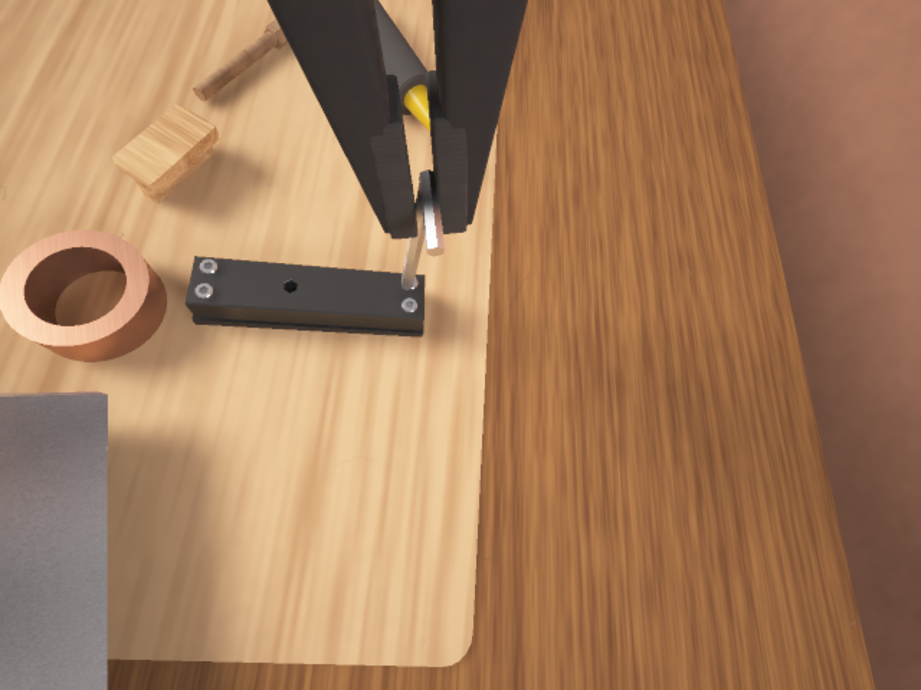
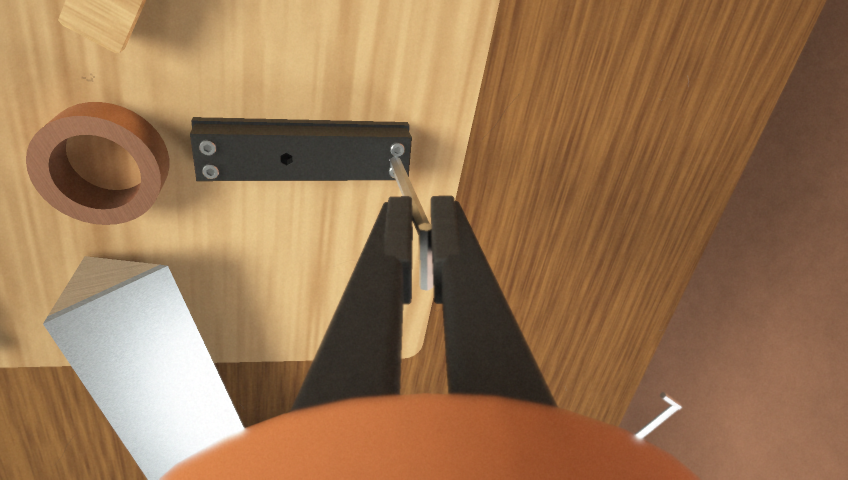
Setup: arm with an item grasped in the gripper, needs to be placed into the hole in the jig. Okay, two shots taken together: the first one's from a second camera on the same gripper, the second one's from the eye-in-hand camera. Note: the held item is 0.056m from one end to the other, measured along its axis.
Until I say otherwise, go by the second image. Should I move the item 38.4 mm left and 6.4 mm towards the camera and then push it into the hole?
Not yet. Twist the item 6° clockwise, as seen from its tail end. Then make that move, and guide it straight in.
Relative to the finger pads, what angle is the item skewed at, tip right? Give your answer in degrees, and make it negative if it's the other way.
-12
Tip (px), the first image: x=406, y=285
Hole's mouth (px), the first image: x=290, y=286
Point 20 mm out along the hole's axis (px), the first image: x=281, y=256
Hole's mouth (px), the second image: x=286, y=159
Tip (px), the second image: x=394, y=161
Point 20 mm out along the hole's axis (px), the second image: x=286, y=182
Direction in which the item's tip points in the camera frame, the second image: [-0.22, -0.50, 0.84]
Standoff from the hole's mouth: 4.8 mm
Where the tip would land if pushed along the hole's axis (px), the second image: x=392, y=156
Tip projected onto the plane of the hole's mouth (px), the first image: x=405, y=291
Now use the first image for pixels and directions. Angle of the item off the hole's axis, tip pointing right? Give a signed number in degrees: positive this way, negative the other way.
0
